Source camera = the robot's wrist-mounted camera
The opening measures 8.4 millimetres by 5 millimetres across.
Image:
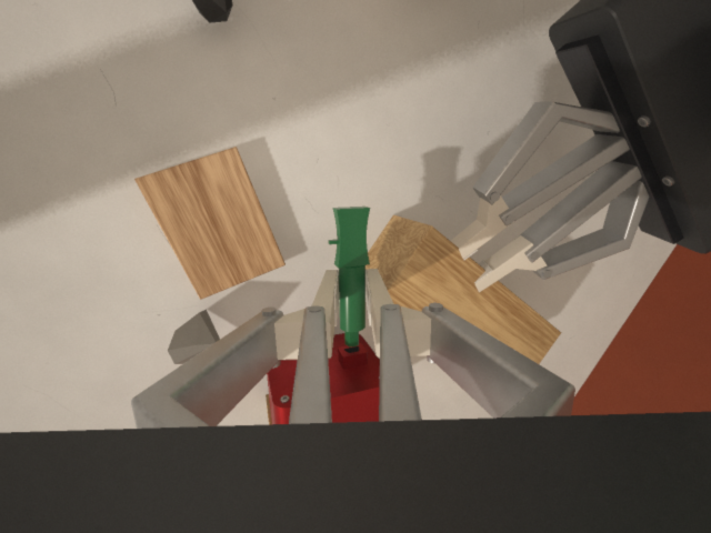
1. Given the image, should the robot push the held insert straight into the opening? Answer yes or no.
Yes. It's lined up and straight, so slide it straight in.
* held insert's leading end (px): (352, 344)
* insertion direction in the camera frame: [0.01, 0.96, 0.28]
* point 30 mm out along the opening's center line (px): (351, 296)
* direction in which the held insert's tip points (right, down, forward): [0.01, 0.96, 0.28]
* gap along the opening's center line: 3.1 mm
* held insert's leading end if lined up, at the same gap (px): (352, 344)
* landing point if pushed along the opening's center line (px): (352, 350)
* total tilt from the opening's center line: 0.2 degrees
